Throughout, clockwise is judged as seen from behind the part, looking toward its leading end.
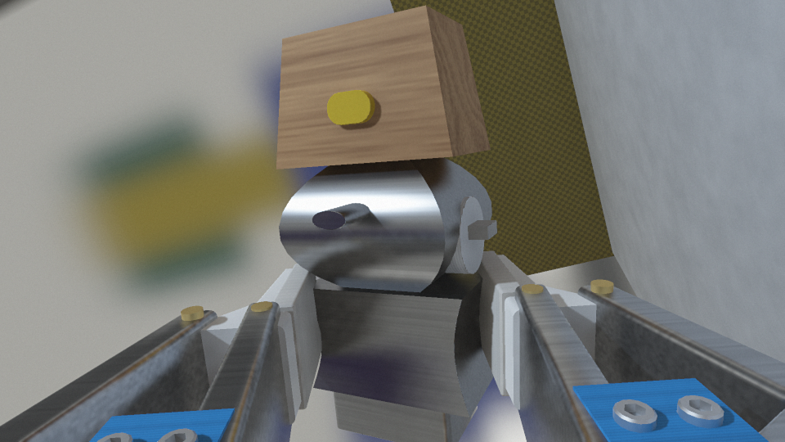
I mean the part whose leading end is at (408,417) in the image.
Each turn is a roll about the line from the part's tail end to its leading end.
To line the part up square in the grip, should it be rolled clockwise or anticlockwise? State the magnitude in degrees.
anticlockwise, 28 degrees
